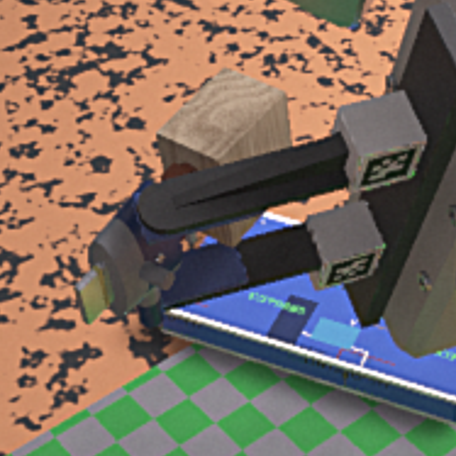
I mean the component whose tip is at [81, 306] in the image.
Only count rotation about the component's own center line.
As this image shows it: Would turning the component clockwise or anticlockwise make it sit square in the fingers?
Clockwise

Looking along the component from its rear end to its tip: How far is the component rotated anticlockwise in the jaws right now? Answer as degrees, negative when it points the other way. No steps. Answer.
-18

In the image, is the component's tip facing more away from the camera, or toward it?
Toward

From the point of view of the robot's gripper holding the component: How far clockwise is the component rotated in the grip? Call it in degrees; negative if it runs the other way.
18
